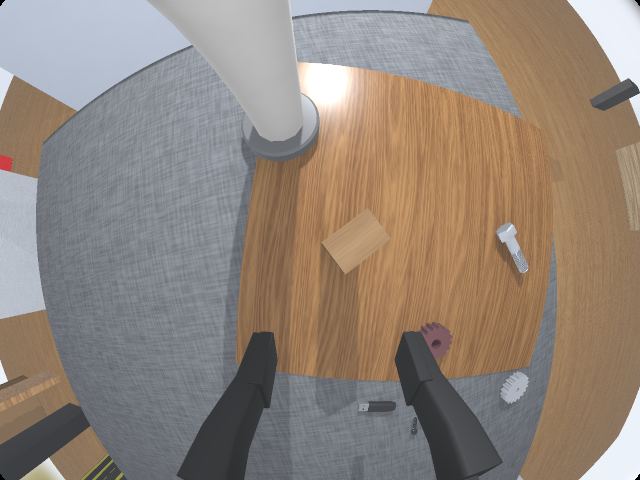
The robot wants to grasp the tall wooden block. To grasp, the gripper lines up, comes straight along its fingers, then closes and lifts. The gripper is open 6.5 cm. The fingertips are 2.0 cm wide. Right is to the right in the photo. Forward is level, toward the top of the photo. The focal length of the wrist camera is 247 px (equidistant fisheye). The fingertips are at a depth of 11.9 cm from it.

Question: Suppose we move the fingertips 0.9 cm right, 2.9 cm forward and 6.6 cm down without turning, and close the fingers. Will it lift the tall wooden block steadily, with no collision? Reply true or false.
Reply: false

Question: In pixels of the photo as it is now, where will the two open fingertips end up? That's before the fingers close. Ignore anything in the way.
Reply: (301, 277) and (384, 278)

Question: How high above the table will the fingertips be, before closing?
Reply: 7.9 cm

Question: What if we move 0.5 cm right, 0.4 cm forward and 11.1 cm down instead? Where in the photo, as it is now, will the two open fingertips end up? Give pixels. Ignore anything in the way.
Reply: (301, 297) and (369, 297)

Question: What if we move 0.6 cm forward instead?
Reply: (275, 336) and (399, 335)

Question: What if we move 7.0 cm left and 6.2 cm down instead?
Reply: (206, 309) and (283, 316)

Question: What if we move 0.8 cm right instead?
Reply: (290, 347) and (411, 345)

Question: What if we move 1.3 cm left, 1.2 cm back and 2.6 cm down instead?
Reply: (263, 347) and (365, 349)

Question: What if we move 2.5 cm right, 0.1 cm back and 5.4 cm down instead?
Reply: (323, 319) and (408, 317)

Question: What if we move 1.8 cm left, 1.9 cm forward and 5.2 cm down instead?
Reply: (263, 292) and (353, 294)

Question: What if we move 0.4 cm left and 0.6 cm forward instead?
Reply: (267, 335) and (391, 336)
